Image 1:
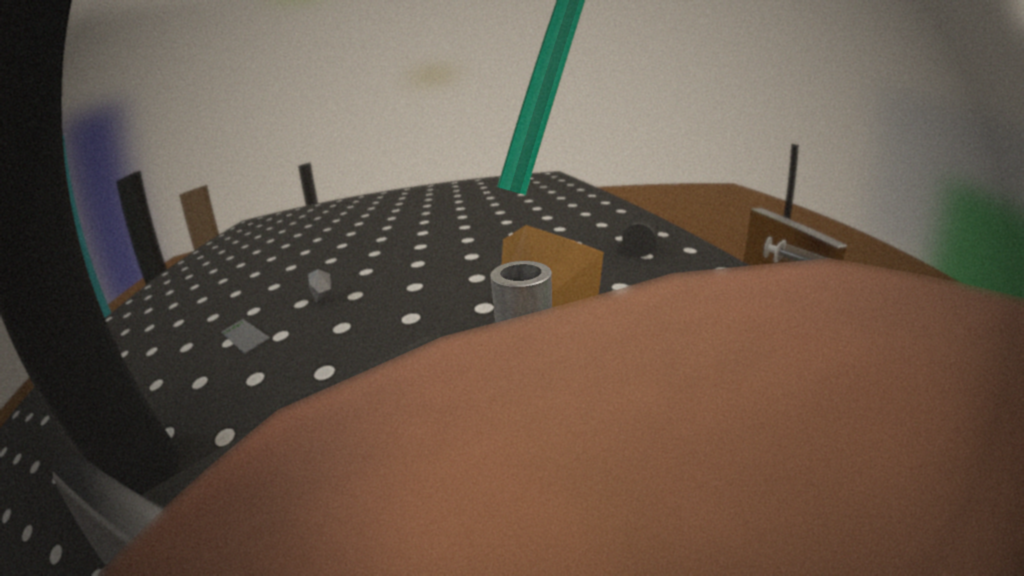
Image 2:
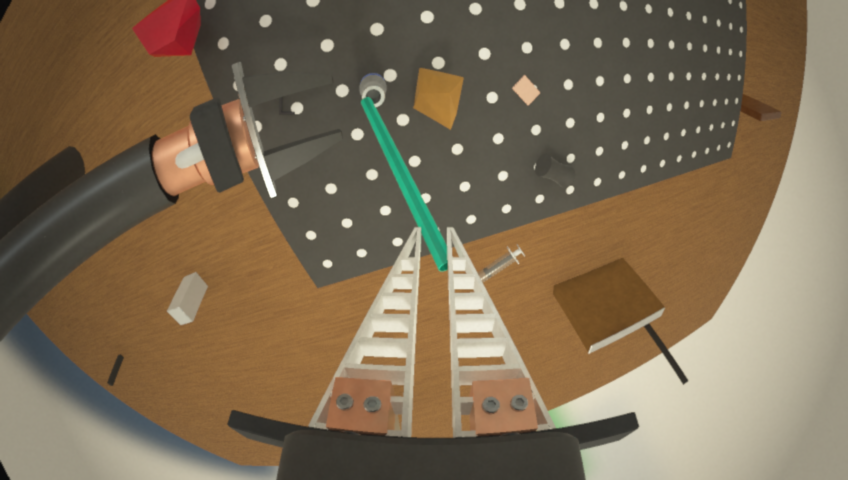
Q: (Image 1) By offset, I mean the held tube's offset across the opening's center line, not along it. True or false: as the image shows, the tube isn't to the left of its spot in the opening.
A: False
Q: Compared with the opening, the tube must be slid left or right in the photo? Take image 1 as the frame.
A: Right
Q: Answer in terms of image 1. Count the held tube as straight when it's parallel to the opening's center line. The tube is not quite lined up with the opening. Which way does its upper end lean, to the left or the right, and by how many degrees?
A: To the right, 20°
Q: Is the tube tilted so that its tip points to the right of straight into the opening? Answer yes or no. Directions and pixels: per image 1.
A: no
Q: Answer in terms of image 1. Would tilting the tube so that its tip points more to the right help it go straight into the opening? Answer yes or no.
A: yes
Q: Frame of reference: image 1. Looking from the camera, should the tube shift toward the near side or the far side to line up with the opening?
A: Far side
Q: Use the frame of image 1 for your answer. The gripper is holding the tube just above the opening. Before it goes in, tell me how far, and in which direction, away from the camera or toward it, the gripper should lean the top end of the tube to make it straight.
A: 12 degrees, toward the camera
